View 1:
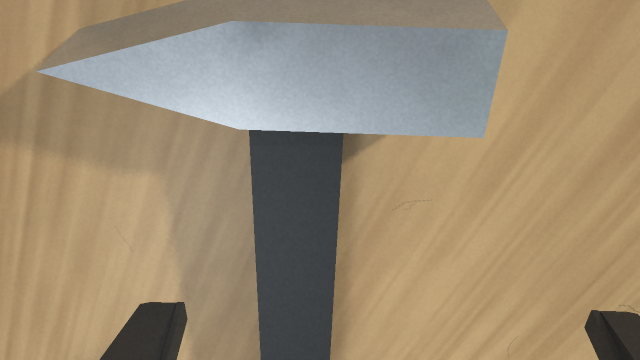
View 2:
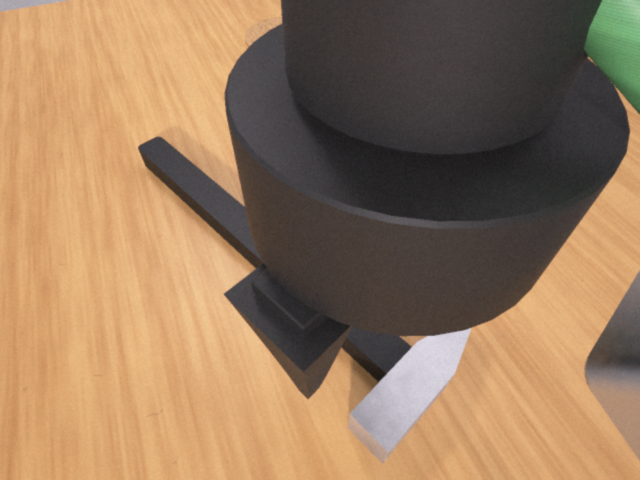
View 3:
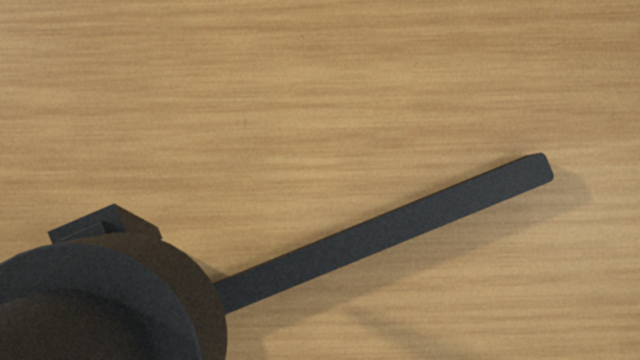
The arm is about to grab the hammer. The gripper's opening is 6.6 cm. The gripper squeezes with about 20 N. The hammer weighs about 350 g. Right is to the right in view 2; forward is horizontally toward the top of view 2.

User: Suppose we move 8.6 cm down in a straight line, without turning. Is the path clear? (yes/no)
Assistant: no
